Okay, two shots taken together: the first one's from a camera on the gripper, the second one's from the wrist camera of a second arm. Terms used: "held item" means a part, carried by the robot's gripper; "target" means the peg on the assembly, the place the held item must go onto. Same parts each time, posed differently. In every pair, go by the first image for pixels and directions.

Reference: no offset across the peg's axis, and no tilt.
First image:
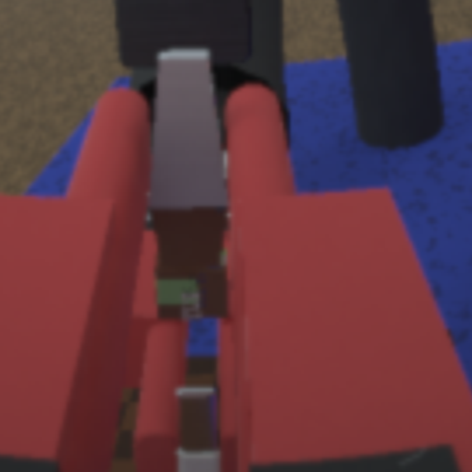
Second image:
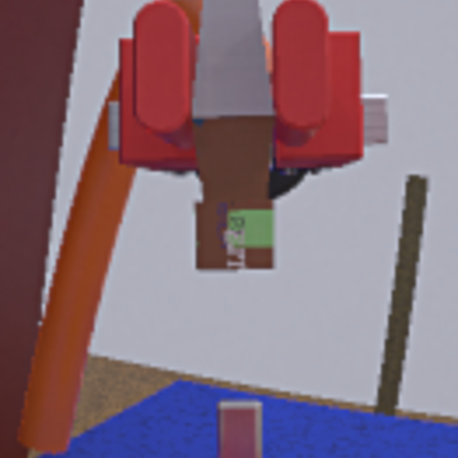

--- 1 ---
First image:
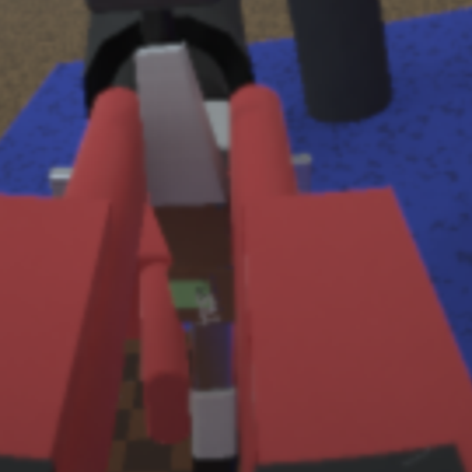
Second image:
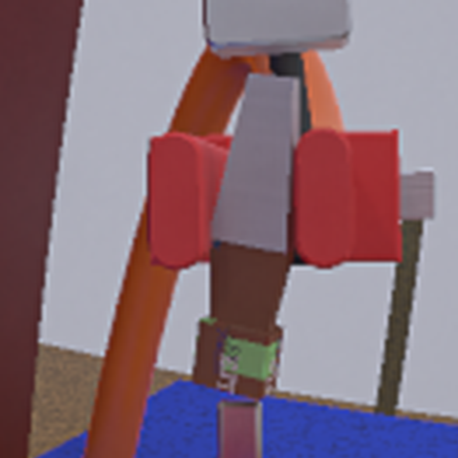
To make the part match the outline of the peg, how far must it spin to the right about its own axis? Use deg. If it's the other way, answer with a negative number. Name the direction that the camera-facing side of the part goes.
19.5

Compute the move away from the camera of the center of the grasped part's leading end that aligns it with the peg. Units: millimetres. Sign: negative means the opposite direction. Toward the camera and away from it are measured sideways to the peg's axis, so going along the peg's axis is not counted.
1.5

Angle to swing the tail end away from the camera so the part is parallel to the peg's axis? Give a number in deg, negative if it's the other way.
-5.4

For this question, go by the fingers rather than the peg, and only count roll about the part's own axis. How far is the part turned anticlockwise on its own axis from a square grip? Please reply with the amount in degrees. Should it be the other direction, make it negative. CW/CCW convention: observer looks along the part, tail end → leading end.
-14.5

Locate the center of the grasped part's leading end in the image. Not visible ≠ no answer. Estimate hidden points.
[217, 312]

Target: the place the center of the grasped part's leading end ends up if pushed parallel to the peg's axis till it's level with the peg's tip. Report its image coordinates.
[217, 321]

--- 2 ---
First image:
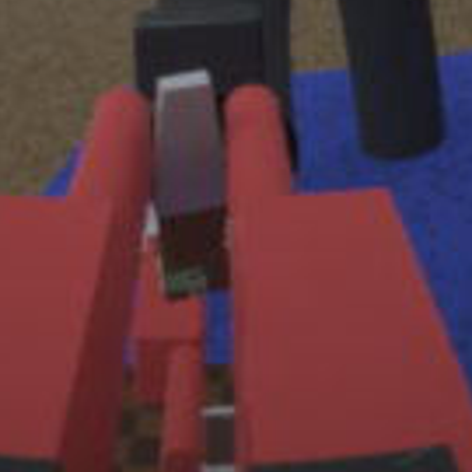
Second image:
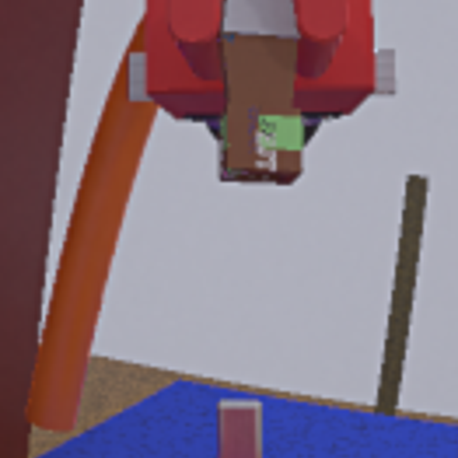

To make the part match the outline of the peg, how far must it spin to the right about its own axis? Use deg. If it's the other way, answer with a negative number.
-14.5

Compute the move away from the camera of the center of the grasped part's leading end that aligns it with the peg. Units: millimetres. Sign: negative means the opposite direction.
-0.2

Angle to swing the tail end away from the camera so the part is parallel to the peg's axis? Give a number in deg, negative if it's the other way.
15.2

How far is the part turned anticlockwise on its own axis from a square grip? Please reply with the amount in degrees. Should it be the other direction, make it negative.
14.5

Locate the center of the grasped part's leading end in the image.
[195, 283]

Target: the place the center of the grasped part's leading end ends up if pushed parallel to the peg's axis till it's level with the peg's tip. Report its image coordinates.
[199, 410]

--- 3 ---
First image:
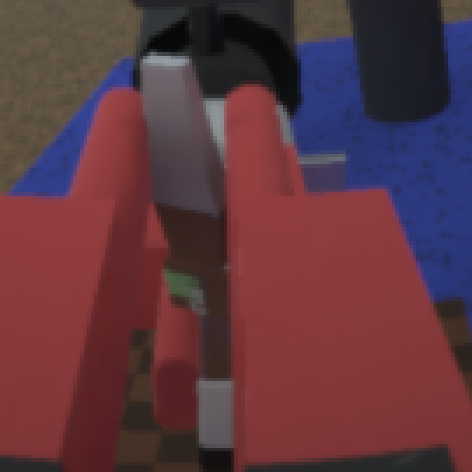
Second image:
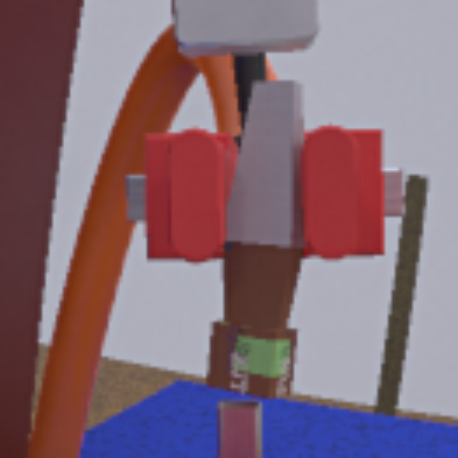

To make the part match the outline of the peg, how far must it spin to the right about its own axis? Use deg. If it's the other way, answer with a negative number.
29.4

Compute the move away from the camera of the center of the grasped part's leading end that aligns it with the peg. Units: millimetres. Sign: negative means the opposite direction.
0.3

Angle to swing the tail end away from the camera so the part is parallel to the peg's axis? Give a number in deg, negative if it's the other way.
3.3

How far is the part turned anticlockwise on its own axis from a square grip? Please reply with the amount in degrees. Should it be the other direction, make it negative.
-29.3

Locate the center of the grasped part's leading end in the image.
[210, 301]

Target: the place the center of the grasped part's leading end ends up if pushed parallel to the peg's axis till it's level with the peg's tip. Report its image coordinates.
[210, 308]

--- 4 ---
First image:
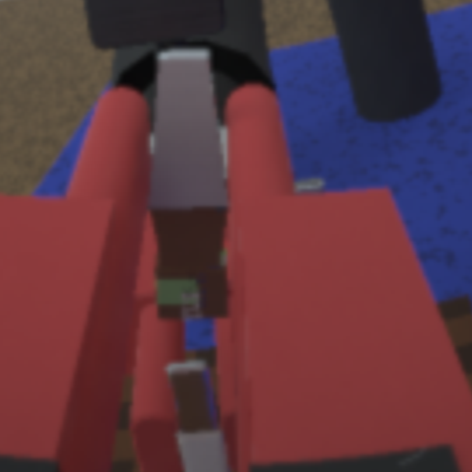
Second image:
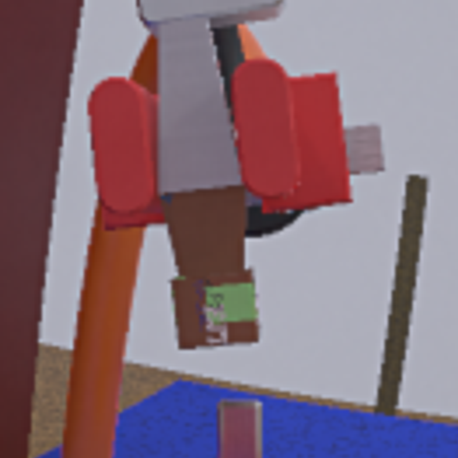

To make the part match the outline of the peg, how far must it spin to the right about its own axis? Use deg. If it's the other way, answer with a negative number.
2.1

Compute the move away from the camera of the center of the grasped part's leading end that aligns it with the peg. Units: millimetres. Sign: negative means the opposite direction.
-4.5

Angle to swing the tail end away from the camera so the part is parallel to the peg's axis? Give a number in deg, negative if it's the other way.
0.6

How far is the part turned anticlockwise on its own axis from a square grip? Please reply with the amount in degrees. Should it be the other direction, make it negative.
0.0

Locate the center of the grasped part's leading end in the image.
[193, 307]

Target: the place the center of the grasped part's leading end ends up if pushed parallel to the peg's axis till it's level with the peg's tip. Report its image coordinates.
[200, 349]
